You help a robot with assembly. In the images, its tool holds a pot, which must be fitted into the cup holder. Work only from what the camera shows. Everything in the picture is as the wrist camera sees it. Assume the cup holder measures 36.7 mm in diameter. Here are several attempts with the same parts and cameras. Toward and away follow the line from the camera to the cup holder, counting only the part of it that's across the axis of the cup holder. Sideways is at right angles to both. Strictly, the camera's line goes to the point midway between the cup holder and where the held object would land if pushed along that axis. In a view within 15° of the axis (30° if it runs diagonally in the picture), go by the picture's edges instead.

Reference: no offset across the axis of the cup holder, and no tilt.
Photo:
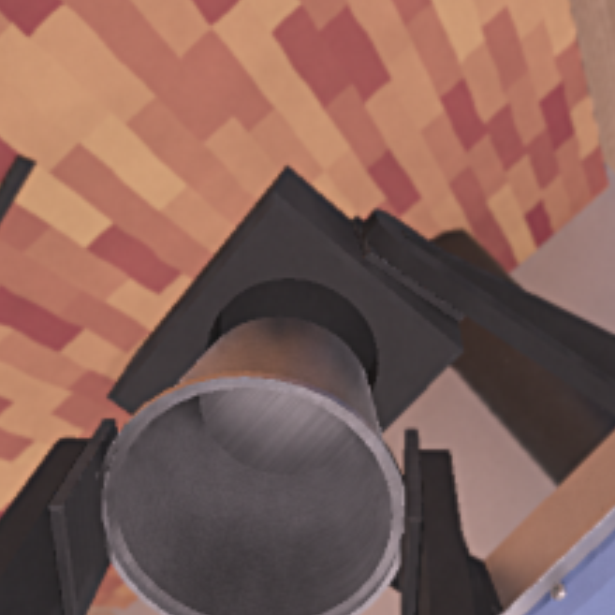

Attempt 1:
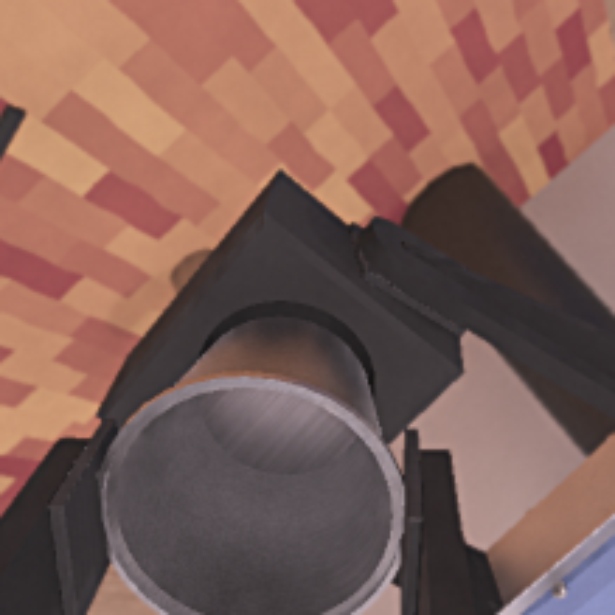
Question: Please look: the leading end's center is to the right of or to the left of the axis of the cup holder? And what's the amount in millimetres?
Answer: 0 mm

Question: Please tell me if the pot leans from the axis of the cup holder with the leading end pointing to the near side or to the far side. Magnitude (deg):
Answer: 6° to the far side

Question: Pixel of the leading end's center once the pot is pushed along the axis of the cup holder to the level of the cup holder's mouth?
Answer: (288, 373)

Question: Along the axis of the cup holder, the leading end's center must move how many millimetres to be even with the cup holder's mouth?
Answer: 11 mm

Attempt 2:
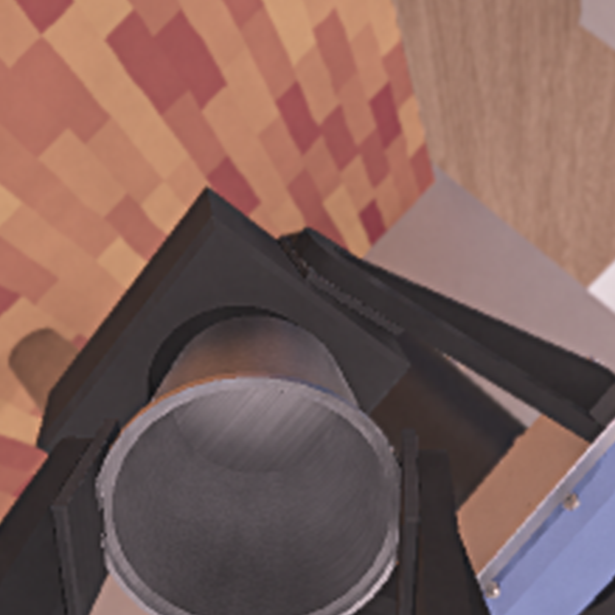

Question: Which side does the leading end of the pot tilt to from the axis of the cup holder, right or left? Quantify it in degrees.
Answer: 6° right

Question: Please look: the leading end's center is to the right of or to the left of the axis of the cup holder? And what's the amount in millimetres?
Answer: 3 mm right

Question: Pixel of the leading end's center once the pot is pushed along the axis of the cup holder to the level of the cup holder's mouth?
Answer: (252, 378)

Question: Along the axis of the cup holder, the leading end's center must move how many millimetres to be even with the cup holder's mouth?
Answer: 10 mm

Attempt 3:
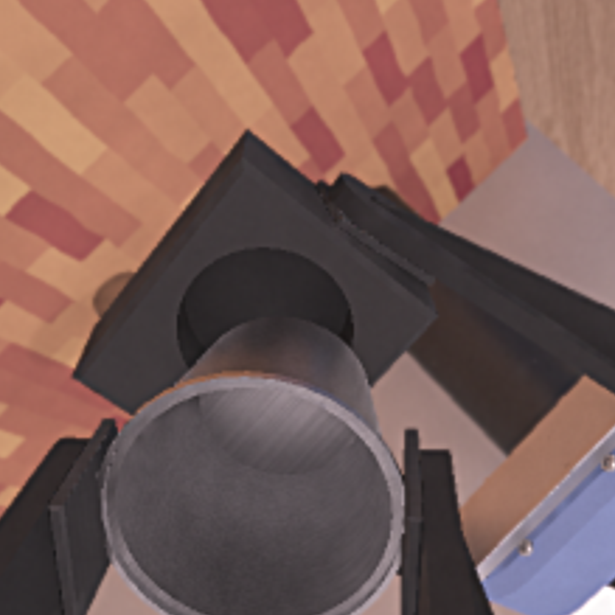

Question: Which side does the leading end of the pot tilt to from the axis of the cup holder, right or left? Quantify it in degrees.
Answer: 6° right

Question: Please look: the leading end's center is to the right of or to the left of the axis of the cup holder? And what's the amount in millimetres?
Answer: 4 mm right

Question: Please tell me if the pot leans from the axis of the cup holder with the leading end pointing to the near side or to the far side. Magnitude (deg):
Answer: 2° to the far side

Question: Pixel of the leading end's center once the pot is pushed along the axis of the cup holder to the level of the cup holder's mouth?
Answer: (282, 359)

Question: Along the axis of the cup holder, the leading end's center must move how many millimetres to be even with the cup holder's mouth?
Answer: 19 mm

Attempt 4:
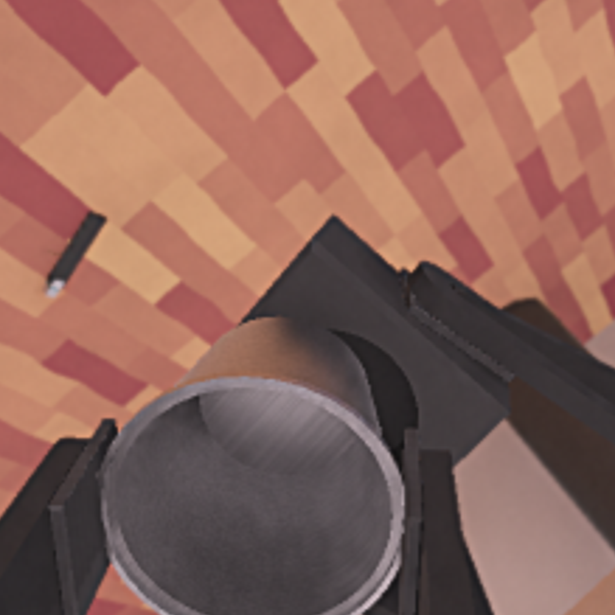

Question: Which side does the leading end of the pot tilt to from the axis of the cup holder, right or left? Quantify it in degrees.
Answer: 6° left

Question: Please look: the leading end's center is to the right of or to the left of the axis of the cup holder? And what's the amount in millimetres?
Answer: 9 mm left

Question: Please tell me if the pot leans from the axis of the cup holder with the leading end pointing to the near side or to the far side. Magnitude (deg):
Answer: 2° to the near side

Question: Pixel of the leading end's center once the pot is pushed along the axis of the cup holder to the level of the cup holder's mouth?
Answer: (287, 391)

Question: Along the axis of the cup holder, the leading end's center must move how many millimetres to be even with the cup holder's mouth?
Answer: 5 mm

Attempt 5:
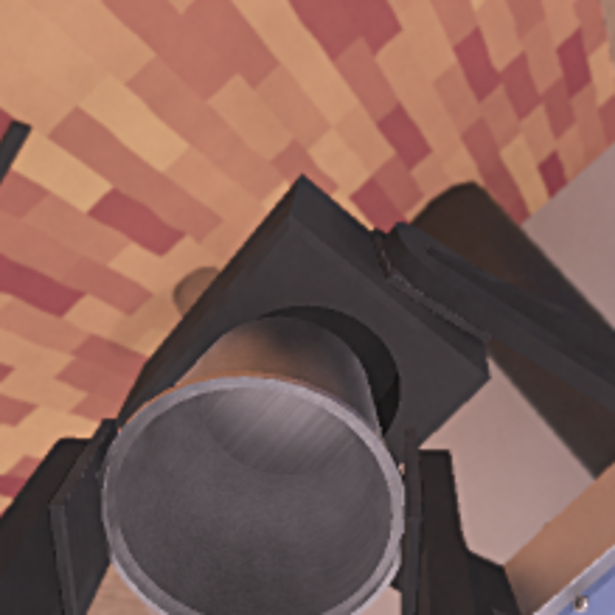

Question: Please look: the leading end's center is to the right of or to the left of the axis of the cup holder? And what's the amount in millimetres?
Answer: 5 mm left

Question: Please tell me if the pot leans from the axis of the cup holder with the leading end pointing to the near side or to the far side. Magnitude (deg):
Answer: 4° to the far side

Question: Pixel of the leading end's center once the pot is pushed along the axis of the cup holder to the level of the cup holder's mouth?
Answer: (286, 383)

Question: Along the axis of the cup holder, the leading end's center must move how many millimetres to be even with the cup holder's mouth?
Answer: 7 mm

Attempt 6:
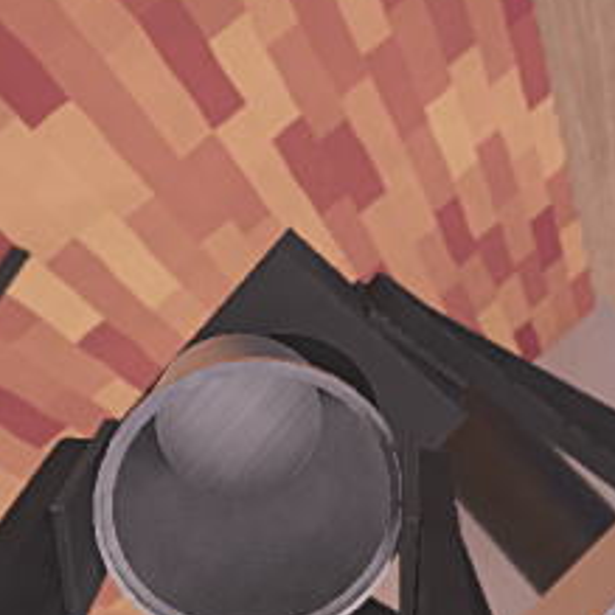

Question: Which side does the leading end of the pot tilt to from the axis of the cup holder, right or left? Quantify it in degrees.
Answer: 11° left

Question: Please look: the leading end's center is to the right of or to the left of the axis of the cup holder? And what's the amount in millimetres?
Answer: 9 mm left

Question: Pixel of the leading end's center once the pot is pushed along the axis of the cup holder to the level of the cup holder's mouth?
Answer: (243, 410)

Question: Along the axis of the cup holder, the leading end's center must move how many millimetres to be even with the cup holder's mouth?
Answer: 6 mm
